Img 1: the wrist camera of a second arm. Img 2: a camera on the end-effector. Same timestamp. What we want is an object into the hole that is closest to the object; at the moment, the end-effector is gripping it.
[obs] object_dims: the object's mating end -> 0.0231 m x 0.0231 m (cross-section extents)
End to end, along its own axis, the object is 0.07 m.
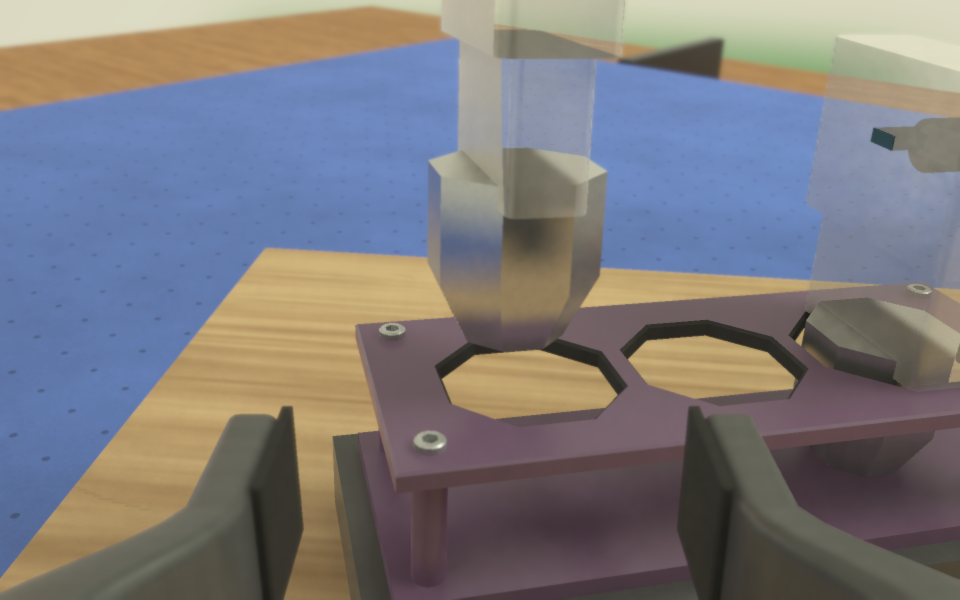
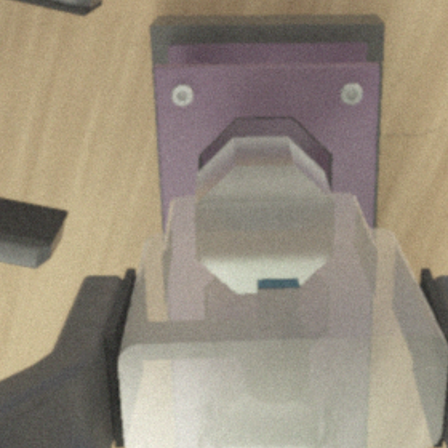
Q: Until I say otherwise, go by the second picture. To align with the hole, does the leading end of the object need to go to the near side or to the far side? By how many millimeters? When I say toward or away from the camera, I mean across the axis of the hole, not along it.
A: Far side, 4 mm
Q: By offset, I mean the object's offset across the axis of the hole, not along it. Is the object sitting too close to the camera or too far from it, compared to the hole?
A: Too close
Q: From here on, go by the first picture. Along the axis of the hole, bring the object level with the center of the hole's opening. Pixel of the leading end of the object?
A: x=507, y=382
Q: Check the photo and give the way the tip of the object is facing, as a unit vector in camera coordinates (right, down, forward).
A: [-0.03, 0.93, 0.35]
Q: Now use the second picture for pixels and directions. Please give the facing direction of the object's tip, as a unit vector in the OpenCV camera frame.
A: [-0.06, -0.35, 0.93]
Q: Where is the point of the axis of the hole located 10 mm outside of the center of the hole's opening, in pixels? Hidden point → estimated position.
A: x=265, y=199
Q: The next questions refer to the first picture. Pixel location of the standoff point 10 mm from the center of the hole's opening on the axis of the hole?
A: x=533, y=317
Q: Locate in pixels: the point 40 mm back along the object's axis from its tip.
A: x=521, y=52
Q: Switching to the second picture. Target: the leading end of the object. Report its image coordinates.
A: x=258, y=178
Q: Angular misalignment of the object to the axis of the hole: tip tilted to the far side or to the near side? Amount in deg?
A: 0°
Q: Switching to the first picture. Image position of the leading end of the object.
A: x=510, y=330
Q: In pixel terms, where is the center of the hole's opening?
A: x=529, y=375
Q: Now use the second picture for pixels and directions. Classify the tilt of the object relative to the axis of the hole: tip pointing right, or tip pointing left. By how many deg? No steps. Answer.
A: Left, 3°
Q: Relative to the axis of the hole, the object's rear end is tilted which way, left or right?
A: Right
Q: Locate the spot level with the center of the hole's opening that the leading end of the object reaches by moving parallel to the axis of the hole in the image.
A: x=259, y=163
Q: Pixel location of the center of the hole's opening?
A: x=265, y=181
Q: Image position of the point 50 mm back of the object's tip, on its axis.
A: x=274, y=309
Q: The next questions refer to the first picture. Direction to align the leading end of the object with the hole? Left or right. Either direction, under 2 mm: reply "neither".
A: Right
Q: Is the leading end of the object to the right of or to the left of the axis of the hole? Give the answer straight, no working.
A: Left
